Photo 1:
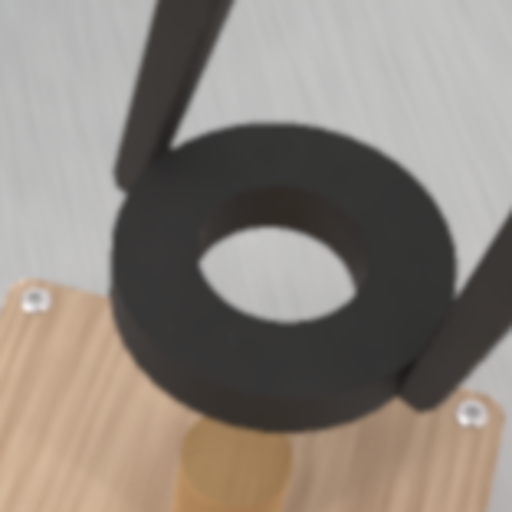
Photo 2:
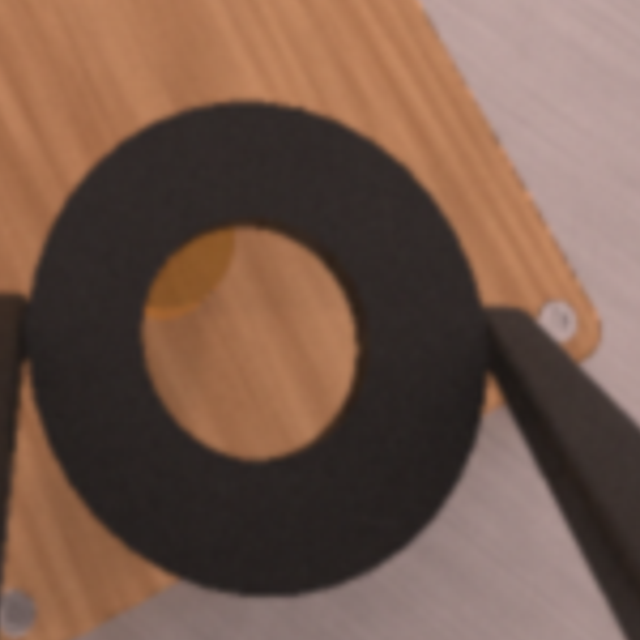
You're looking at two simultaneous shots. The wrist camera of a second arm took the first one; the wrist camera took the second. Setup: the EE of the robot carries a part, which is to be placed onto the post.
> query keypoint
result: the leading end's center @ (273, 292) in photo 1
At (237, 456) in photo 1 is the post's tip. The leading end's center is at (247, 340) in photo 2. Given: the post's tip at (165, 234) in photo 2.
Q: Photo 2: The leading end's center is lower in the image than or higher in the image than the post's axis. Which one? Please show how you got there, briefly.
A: Leading end at (247, 340), post at (165, 234)
Gap along the axis ≈ 21.2 mm
Pushed straight on, it lands at (231, 351)
Its miss has a component of 117.4 px down in the image
Scale that way ≈ 9.21 px/mm
Offset = 117.4 / 9.21 = 12.7 mm
So: lower
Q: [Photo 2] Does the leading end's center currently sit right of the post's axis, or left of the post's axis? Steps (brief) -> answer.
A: Leading end at (247, 340), post at (165, 234)
Gap along the axis ≈ 21.2 mm
Pushed straight on, it lands at (231, 351)
Its miss has a component of 61.6 px right
Scale that way ≈ 8.66 px/mm
Offset = 61.6 / 8.66 = 7.1 mm
So: right
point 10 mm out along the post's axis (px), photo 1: (244, 422)
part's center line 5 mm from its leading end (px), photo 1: (278, 270)
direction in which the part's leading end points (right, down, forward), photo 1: [0.03, 0.49, 0.87]
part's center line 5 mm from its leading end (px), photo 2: (252, 337)
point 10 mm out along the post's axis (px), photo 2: (169, 223)
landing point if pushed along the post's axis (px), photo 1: (255, 373)
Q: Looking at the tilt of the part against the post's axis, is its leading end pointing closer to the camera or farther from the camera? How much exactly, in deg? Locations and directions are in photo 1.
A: 0 degrees
